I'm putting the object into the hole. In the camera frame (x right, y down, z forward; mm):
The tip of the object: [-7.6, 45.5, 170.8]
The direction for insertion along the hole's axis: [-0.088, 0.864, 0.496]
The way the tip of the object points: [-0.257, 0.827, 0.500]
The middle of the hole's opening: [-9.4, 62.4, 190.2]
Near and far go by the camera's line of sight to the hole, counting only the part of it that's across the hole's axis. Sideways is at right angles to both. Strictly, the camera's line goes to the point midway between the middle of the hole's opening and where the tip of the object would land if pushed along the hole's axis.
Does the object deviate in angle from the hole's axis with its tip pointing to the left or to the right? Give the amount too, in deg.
Left, 10°
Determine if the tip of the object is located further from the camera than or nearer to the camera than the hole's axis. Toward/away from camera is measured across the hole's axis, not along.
Nearer
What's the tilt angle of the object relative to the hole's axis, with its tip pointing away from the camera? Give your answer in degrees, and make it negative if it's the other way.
1
